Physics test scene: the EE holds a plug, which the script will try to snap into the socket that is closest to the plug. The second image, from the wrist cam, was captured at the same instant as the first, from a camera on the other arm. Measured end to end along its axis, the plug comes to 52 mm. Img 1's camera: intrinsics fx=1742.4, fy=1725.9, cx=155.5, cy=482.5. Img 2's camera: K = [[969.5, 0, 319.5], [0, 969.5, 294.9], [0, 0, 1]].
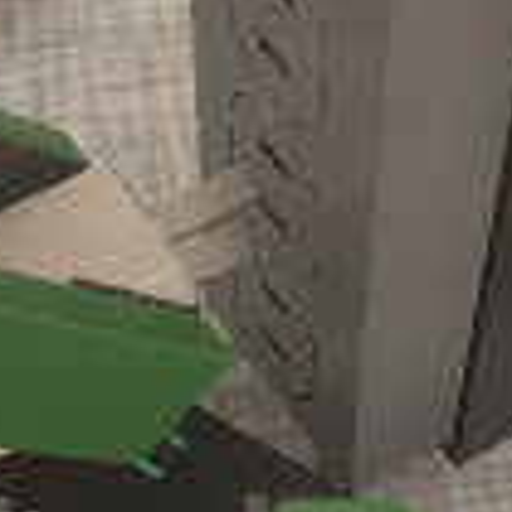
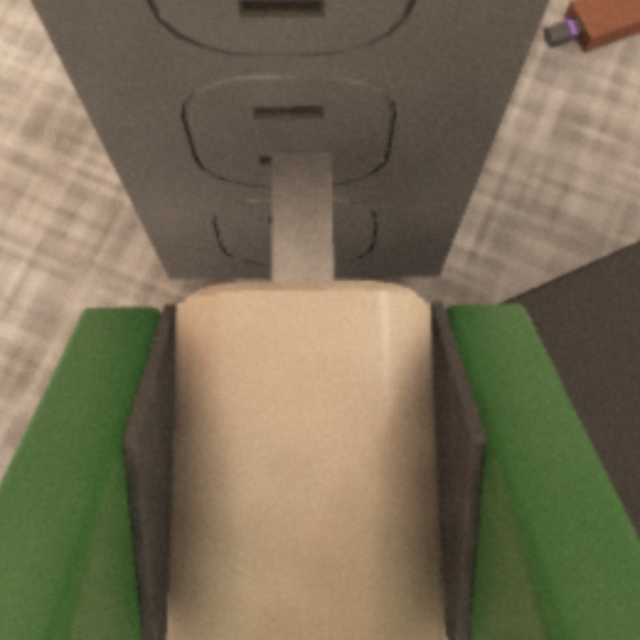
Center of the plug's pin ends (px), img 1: [252, 209]
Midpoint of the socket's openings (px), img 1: [273, 189]
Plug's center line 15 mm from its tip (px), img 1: [160, 255]
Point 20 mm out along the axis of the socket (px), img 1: [152, 249]
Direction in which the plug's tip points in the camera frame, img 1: [0.86, -0.46, 0.21]
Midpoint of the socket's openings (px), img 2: [290, 138]
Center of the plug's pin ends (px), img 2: [302, 174]
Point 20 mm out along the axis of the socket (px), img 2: [290, 305]
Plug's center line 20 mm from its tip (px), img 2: [304, 345]
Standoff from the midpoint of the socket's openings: 4.5 mm
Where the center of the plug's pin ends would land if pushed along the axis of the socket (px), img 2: [302, 138]
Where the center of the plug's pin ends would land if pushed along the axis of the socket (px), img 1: [279, 196]

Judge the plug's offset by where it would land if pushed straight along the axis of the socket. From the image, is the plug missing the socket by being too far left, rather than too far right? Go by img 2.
No

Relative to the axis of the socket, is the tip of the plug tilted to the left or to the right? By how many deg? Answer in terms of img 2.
0°
